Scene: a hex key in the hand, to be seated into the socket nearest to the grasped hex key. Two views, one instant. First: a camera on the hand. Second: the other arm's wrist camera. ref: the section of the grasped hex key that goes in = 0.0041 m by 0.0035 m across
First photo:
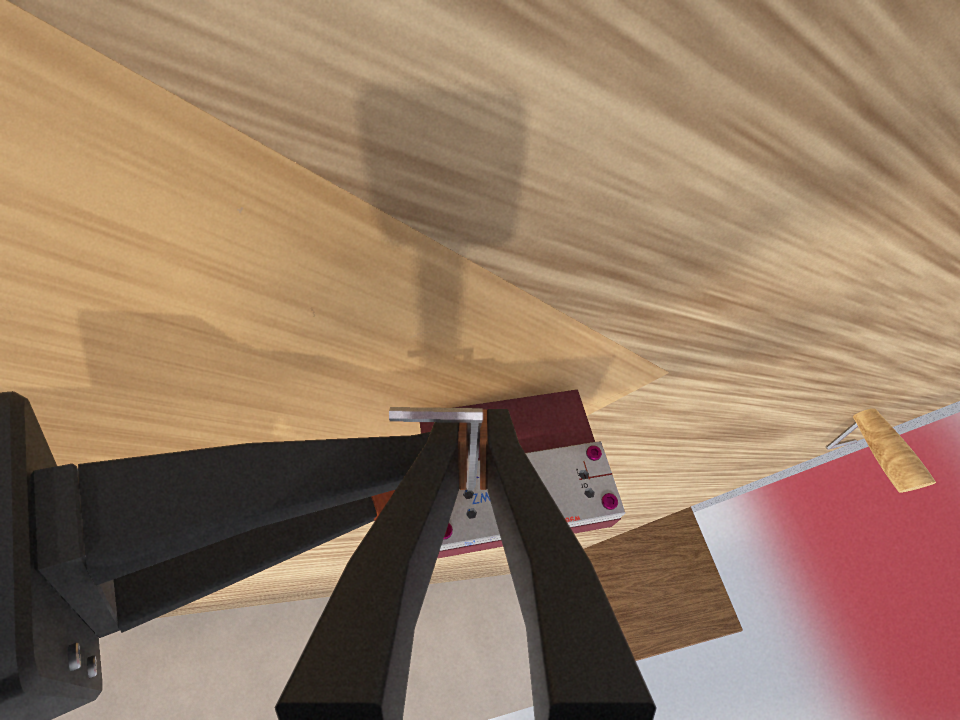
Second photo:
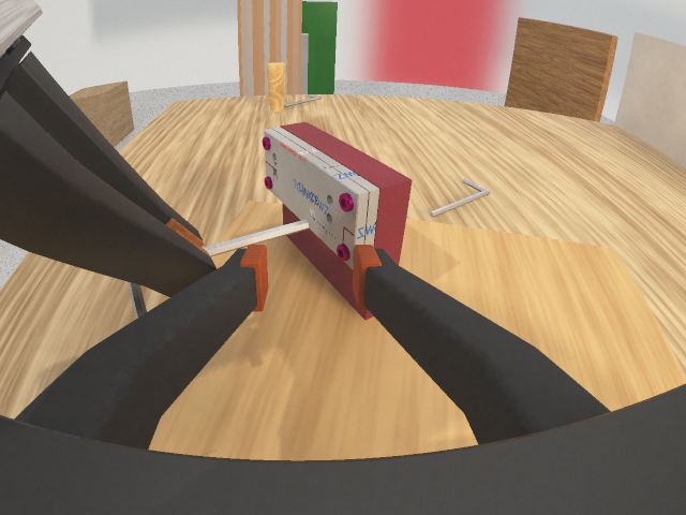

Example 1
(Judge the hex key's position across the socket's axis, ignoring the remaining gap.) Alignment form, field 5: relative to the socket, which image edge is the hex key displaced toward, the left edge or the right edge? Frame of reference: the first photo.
Right edge
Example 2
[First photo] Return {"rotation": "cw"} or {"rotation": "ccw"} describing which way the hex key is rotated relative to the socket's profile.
{"rotation": "cw"}
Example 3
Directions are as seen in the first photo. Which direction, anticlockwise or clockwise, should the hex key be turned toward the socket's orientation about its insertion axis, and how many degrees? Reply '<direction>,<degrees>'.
anticlockwise,9.7
